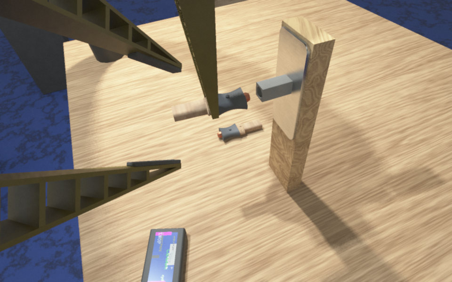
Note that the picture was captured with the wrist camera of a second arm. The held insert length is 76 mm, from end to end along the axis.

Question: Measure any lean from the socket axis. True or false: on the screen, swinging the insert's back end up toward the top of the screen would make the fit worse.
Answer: True
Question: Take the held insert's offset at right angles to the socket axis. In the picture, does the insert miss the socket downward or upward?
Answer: It misses downward in the picture.
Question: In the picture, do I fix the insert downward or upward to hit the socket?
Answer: Fix it upward in the picture.
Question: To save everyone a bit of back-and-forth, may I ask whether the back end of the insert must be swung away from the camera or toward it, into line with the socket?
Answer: Toward
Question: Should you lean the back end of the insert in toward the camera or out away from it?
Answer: toward
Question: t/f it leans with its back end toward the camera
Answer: false
